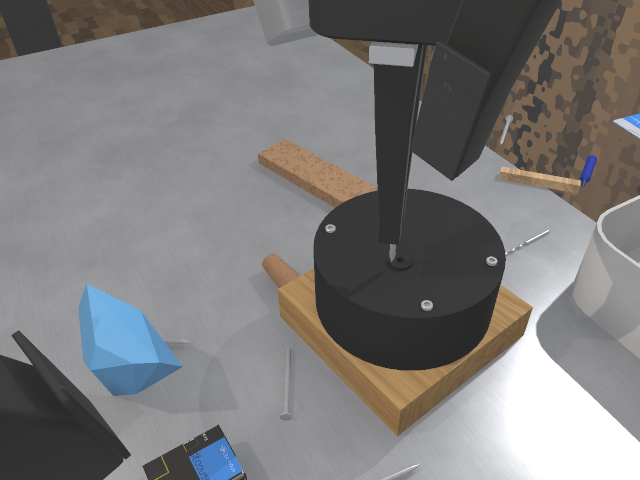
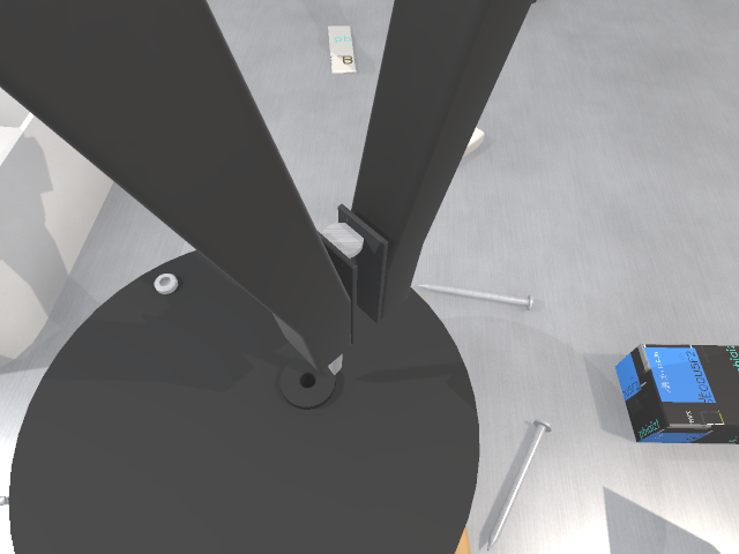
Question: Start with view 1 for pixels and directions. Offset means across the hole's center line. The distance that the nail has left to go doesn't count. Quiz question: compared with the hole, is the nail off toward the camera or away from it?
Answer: Toward it

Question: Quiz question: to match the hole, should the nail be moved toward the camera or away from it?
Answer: Away from it

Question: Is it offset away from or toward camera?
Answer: Toward

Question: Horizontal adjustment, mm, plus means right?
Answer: 5 mm

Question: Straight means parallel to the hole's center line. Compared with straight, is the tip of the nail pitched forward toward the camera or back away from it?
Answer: The tip is pitched back away from the camera.
